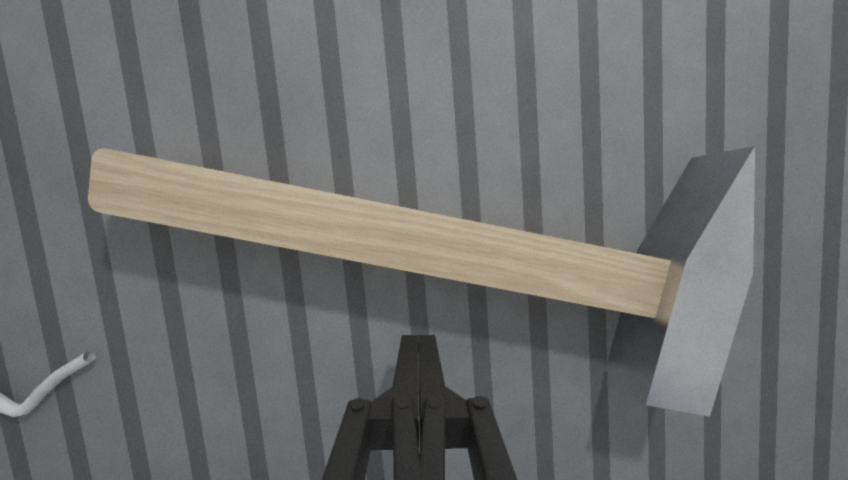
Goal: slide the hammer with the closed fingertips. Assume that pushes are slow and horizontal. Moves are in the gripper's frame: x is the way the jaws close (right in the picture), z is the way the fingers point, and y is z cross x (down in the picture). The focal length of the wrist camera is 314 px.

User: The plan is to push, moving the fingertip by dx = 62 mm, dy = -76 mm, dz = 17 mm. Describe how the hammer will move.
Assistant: It slides, and turns clockwise by about 40° (seen from above).

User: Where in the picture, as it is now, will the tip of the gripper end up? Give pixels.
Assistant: (556, 177)

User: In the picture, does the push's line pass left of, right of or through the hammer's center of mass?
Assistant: Left of it

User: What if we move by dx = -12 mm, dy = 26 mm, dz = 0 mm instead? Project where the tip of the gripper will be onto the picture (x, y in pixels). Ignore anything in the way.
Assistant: (394, 391)

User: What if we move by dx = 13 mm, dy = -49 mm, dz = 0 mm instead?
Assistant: (448, 248)

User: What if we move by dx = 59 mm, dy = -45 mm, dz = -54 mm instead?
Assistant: (644, 331)

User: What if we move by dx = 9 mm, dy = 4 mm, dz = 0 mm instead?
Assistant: (438, 354)

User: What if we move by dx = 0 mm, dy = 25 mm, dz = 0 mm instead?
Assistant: (418, 390)
